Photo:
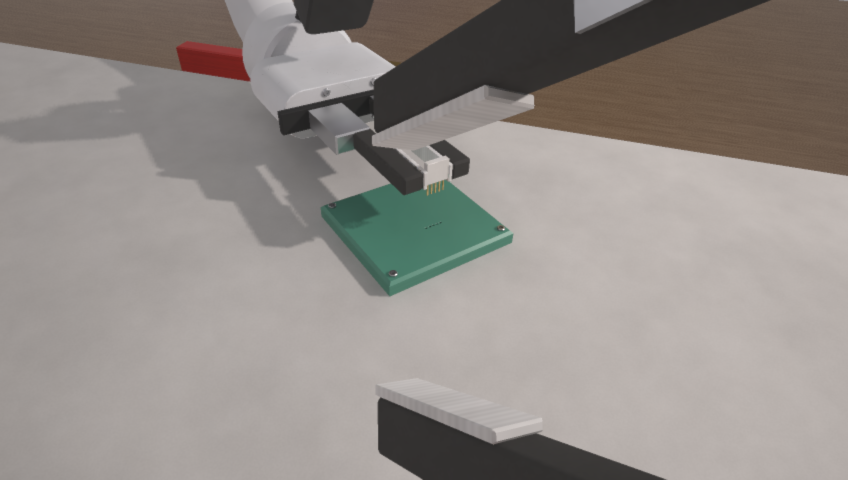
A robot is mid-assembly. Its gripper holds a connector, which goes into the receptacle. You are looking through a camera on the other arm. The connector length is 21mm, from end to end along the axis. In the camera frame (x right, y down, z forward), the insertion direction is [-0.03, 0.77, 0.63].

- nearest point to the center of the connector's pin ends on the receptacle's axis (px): x=435, y=186
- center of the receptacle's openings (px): x=433, y=225
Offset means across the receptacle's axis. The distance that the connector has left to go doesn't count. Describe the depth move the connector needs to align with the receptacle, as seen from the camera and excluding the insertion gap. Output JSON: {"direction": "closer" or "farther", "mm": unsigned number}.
{"direction": "farther", "mm": 5.6}
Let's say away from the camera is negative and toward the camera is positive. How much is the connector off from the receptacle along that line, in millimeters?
+5.6 mm
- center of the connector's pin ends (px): x=434, y=192
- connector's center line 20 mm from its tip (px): x=436, y=160
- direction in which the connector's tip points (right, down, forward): [-0.03, 0.77, 0.63]
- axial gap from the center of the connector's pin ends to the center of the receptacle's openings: 27.2 mm
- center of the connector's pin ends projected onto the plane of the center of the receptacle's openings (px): x=432, y=231
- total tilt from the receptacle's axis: 0°
